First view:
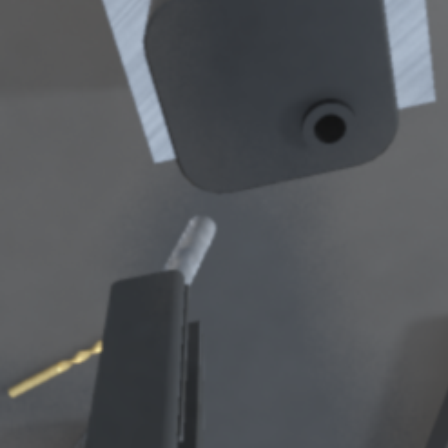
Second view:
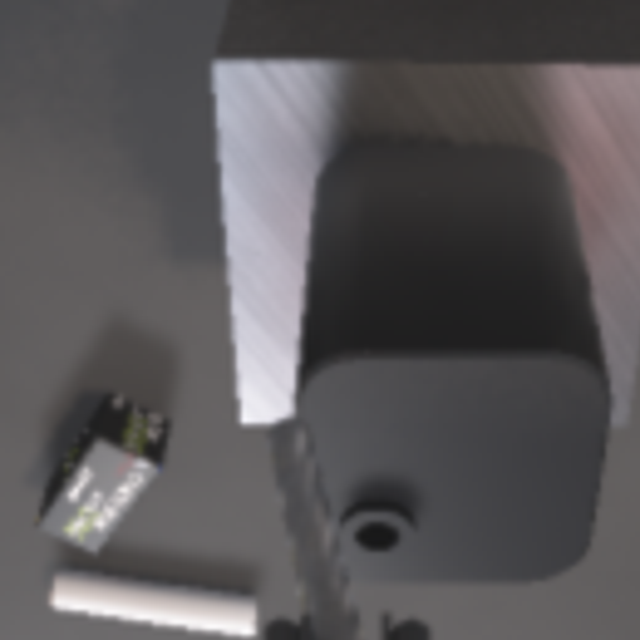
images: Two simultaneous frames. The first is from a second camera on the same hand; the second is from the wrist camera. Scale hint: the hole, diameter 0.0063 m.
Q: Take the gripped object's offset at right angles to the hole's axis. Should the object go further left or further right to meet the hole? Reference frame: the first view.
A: right

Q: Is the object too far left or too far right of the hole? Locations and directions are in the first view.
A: left

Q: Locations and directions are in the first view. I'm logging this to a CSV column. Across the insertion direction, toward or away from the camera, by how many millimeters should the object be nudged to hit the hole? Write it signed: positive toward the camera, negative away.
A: 14.0

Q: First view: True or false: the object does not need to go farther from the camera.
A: True

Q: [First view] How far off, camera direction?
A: 14.0 mm too far from the camera.

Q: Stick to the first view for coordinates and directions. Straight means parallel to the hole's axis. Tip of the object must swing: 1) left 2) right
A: 1

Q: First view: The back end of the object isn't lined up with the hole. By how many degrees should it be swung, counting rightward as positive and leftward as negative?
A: +10°

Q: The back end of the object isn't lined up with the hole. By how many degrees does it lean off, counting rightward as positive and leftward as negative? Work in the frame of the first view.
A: -10°

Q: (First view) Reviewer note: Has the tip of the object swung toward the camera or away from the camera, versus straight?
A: The tip has swung 10° away from the camera.
